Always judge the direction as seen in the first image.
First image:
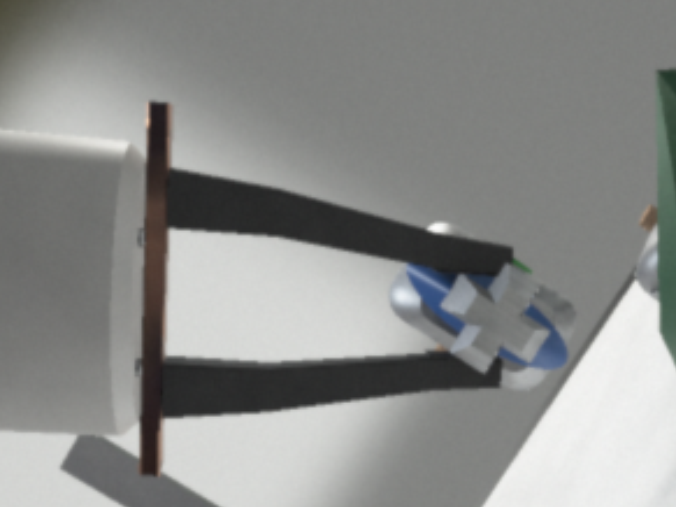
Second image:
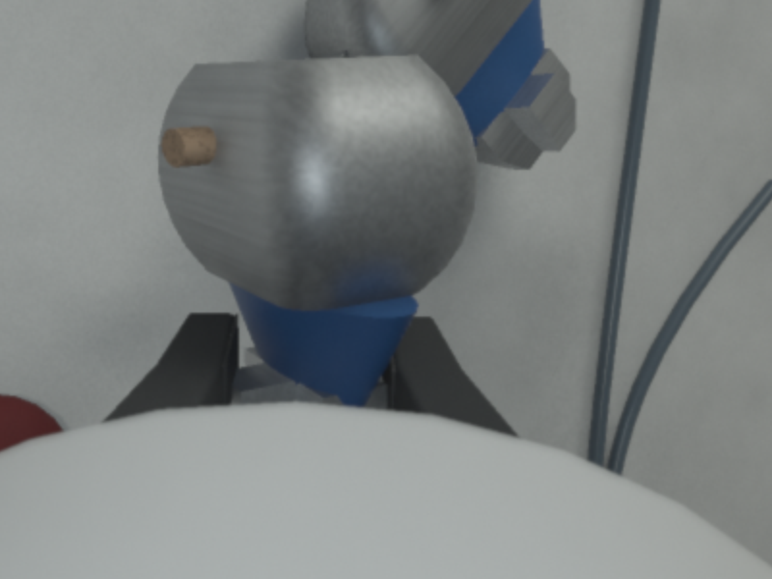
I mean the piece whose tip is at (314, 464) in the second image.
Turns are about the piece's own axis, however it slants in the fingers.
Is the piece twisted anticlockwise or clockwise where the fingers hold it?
Clockwise
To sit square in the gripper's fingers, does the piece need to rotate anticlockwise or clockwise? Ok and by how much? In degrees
Anticlockwise, 27.9 degrees
